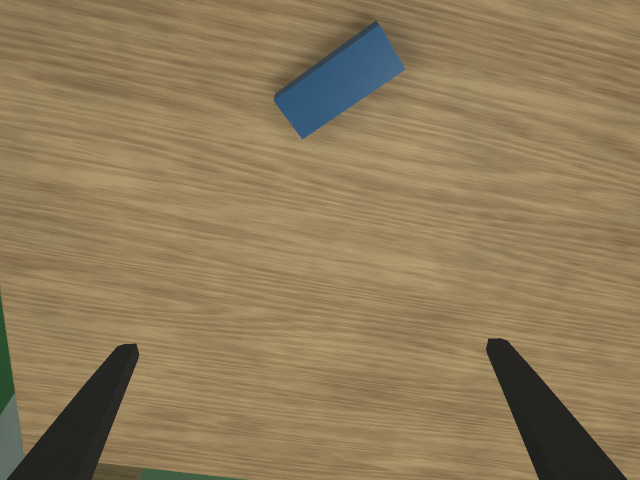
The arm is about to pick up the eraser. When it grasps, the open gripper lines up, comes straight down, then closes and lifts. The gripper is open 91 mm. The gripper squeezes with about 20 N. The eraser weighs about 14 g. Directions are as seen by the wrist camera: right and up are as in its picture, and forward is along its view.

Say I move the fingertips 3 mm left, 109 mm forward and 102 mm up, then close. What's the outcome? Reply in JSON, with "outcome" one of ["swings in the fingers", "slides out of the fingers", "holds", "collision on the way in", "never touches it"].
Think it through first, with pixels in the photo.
Open fingertips: [215, 87] and [404, 86]
Their height above the table: 6 mm
Way in: clear.
The fingers overlap it by 7 mm from their tips.
Width at the pads: 41 mm
Once gripped, the pads press on it about 20° from head-on.
Weight: about 14 g
Center of mass: [337, 81], 4 mm horizontally from the middle of where it's gripped
The pads can hold that.
Answer: {"outcome": "holds"}

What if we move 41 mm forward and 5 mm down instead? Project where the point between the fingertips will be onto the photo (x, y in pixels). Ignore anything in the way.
[315, 335]
